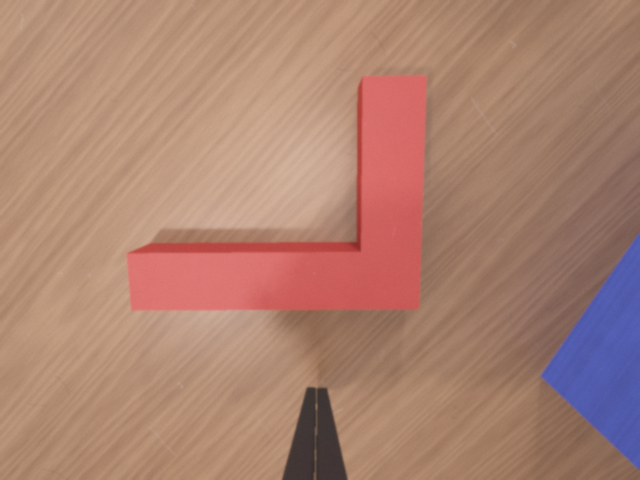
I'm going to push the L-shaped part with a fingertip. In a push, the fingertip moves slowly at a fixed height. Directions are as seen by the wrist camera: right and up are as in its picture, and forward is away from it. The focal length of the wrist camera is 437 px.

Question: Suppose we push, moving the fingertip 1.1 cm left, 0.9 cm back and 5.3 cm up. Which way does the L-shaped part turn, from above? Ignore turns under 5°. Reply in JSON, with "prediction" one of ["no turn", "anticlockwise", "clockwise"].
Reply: {"prediction": "clockwise"}

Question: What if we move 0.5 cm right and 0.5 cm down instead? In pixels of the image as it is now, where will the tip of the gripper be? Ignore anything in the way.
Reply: (332, 413)

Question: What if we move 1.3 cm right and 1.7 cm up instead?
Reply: (355, 345)

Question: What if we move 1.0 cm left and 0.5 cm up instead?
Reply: (285, 382)

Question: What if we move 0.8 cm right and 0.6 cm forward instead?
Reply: (339, 392)
